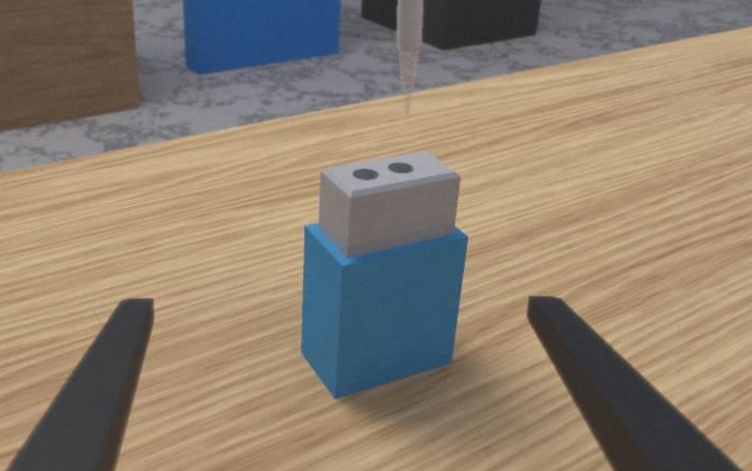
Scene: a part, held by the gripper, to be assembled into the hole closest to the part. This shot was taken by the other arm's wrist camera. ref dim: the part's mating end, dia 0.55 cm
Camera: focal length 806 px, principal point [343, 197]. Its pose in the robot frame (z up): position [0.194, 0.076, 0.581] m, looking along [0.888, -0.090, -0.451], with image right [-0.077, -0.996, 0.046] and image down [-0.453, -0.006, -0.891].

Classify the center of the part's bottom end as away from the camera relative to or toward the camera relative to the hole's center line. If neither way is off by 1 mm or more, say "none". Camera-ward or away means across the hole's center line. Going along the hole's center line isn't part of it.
Toward
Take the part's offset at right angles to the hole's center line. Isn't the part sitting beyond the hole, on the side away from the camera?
No
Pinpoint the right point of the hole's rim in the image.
[414, 169]
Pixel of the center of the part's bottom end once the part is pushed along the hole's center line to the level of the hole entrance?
[401, 172]
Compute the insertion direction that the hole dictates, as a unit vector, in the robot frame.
[0.00, 0.00, -1.00]
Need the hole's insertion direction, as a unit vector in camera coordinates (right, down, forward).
[-0.05, 0.89, 0.45]
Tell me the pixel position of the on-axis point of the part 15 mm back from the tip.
[408, 61]
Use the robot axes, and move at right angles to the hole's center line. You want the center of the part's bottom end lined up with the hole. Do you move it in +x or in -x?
+x
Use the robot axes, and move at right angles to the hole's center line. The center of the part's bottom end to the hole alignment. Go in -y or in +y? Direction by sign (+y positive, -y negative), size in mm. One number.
-0.1
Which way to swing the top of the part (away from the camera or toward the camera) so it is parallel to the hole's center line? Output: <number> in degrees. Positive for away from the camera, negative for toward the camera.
2
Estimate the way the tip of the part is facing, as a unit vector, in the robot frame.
[0.02, -0.06, -1.00]
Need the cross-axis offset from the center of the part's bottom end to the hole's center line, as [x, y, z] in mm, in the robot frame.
[3.0, -0.1, 0.0]
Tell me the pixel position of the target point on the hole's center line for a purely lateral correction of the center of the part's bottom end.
[405, 110]
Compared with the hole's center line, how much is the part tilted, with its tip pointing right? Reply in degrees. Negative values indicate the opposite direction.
3
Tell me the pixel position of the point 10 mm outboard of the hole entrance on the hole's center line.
[403, 135]
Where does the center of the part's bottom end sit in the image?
[407, 114]
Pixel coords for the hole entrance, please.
[400, 168]
